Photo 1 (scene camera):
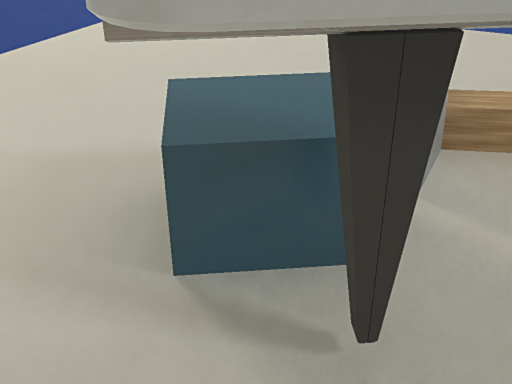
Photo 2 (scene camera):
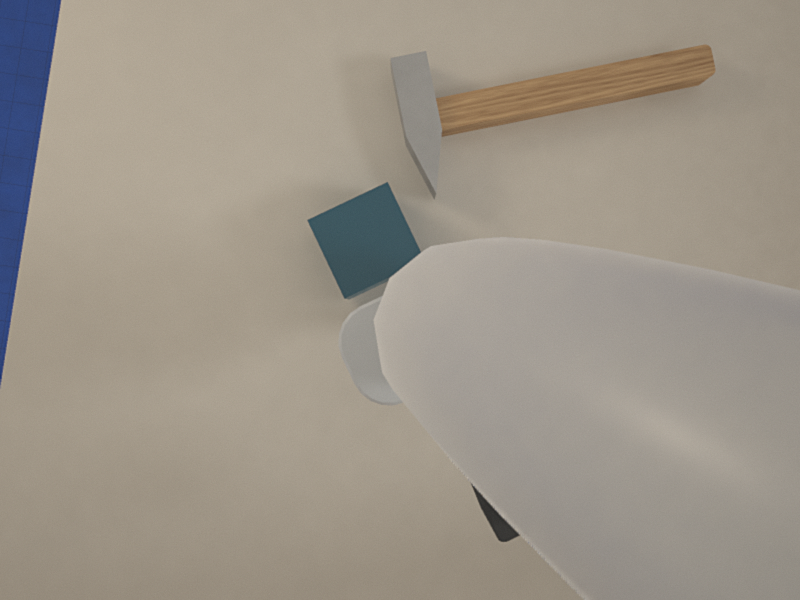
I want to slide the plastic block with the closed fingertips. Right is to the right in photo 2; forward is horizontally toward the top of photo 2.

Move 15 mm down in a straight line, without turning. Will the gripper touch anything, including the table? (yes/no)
yes
